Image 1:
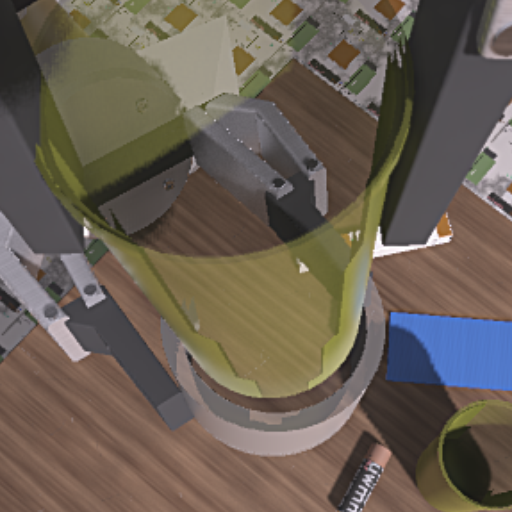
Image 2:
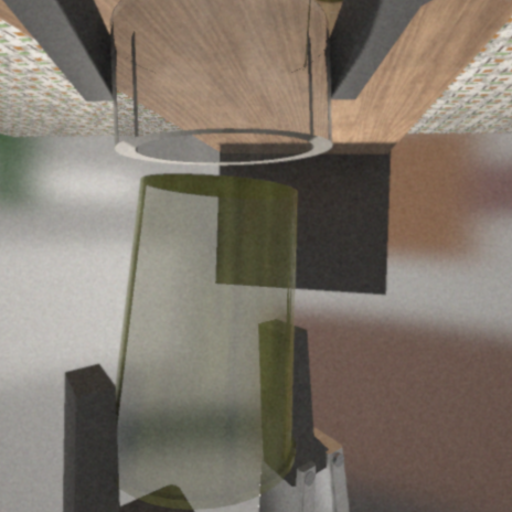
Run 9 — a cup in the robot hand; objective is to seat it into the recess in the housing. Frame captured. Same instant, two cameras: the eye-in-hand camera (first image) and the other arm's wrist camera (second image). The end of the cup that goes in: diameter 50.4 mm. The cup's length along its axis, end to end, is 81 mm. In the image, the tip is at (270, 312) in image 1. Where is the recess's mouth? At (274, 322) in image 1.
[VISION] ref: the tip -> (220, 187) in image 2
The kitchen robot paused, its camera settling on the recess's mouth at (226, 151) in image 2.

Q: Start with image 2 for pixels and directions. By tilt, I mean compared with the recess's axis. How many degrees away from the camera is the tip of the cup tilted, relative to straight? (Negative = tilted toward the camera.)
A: 3.5°
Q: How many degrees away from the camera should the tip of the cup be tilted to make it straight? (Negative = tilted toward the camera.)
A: -3.5°
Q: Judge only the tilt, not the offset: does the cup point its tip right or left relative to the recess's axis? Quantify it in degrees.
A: right, 6.0°
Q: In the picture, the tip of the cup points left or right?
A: right
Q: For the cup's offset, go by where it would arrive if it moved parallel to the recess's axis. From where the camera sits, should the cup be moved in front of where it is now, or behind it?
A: in front
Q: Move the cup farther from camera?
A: No
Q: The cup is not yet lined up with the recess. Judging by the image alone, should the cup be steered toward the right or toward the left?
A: Toward the right
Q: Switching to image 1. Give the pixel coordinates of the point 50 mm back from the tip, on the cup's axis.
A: (246, 206)
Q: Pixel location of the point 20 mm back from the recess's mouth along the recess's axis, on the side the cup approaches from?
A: (276, 291)
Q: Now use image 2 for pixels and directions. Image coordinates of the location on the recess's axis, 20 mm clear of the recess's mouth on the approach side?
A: (228, 212)
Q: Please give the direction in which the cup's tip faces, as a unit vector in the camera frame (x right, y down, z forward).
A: [0.07, -1.00, 0.05]
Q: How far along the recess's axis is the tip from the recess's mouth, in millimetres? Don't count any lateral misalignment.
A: 11.5 mm
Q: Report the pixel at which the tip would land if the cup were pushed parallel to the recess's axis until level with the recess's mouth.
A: (219, 152)
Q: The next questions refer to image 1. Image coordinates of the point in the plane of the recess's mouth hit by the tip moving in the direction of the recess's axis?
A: (270, 329)
